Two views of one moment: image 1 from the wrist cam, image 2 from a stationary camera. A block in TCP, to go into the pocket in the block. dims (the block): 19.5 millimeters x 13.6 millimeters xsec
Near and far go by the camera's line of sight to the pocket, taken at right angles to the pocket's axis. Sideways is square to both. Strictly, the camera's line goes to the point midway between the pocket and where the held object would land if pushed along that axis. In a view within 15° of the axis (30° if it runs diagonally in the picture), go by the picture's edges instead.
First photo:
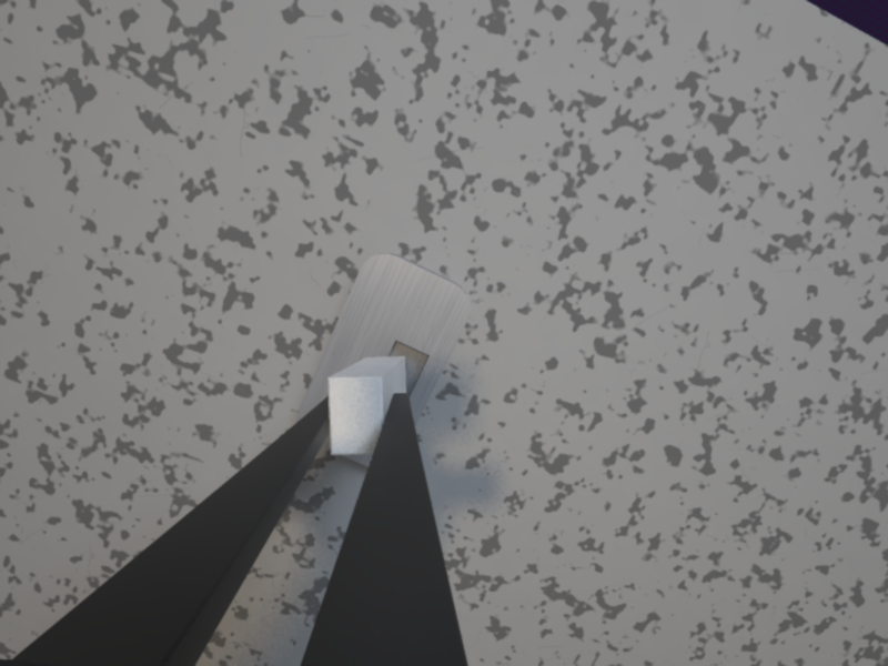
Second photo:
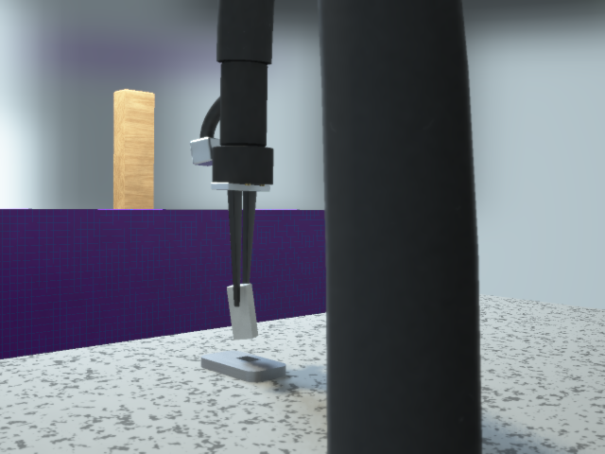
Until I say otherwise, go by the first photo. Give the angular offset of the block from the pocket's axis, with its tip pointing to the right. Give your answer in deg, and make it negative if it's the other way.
+5
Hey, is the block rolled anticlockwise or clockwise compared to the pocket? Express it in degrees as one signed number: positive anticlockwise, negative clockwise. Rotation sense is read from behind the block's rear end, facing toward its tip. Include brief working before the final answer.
Across its tip, its midline runs from [385, 358] to [387, 410]
Matched to the pocket, that would run from [397, 360] to [375, 407]
So it's rolled about 27° anticlockwise
Final answer: +27
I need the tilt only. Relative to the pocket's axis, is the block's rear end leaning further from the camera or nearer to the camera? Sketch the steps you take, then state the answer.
If it were straight, the block would be seen about 19° from end-on
It's seen about 13° from end-on
Its rear end leans 19 - 13 = 6° nearer to the camera, so its tip points further from the camera
Final answer: Nearer
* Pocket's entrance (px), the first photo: [401, 370]
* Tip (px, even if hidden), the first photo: [386, 384]
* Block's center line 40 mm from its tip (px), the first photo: [363, 408]
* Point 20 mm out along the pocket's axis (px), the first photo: [396, 386]
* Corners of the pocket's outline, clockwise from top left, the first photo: [395, 339], [429, 355], [407, 400], [374, 385]
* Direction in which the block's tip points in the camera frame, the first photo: [0.03, -0.05, 1.00]
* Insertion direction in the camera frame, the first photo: [0.00, -0.20, 0.98]
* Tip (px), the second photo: [246, 338]
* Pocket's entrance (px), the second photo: [248, 358]
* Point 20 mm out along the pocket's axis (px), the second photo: [248, 337]
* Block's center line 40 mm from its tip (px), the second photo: [240, 295]
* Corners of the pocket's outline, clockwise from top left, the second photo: [235, 358], [247, 355], [261, 359], [249, 361]
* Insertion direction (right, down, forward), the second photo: [-0.02, 1.00, 0.04]
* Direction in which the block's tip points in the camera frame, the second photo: [0.13, 0.99, 0.02]
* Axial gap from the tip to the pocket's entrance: 20.1 mm
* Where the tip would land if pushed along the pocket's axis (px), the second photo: [245, 359]
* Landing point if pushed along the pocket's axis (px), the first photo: [392, 368]
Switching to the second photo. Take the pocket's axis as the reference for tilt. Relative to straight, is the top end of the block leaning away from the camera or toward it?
It leans 2 degrees away from the camera.
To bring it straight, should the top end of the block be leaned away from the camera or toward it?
Lean it 2 degrees toward the camera.
